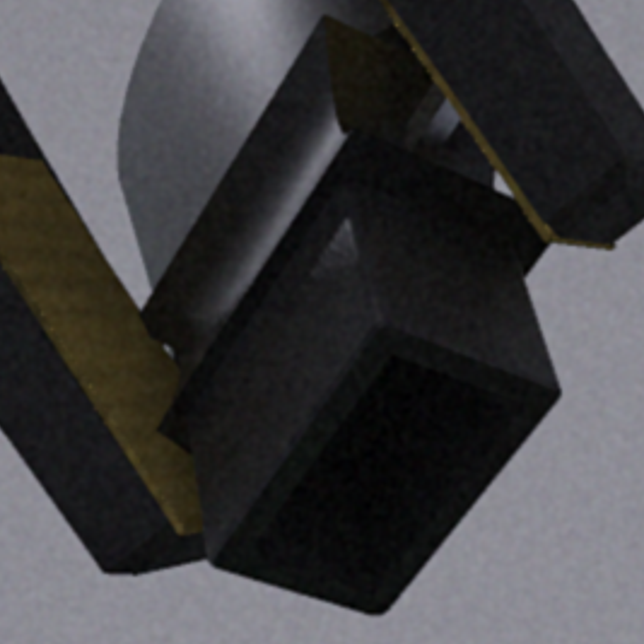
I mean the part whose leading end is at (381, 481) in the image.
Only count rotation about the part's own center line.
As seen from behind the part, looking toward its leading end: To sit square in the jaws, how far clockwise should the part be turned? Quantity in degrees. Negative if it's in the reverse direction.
-18

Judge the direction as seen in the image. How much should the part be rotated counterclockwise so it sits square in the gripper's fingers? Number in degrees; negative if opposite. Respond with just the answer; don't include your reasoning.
-18
